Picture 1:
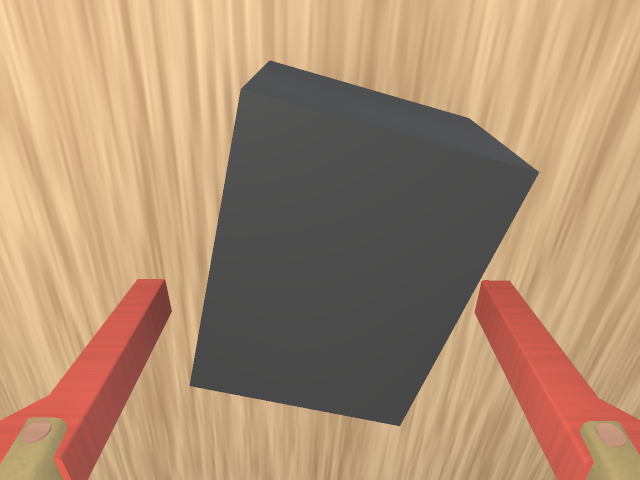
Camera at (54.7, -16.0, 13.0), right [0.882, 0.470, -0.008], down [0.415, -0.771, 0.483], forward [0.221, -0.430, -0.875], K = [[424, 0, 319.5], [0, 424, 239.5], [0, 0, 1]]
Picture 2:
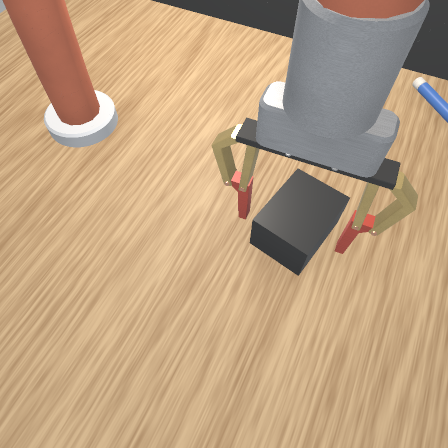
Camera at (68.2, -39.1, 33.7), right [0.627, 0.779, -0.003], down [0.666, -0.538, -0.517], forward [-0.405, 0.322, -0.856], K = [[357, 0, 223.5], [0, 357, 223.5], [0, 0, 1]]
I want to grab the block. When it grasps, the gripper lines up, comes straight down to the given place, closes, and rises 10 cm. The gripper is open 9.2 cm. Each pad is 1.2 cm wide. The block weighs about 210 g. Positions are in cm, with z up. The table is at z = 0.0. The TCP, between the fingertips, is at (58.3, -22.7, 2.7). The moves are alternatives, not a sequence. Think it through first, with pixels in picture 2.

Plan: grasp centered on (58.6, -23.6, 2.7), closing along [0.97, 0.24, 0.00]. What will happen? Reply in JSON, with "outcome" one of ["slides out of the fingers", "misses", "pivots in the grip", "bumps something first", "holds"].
Open fingertips: (248, 213) and (326, 262)
Their height above the table: 2.7 cm
Way in: clear.
The fingers overlap it by 2.1 cm from their tips.
Width at the pads: 6.0 cm
Once gripped, the pads press on it head-on.
Weight: about 210 g
Center of mass: (298, 221), 2.5 cm horizontally from the middle of where it's gripped
The pads can hold that.
Answer: {"outcome": "holds"}

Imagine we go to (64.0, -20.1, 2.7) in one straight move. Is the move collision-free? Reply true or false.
Path of the gripper's tip: (290, 230) to (351, 255)
Height above the table: 2.7 cm to 2.7 cm
After 1.2 cm, a finger hits the block at (258, 213).
Answer: false

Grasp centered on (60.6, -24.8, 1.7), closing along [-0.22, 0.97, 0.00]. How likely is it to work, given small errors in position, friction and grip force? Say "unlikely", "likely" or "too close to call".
Open fingertips: (263, 298) and (314, 231)
Their height above the table: 1.7 cm
Way in: a finger hits the block at (316, 211).
Answer: unlikely
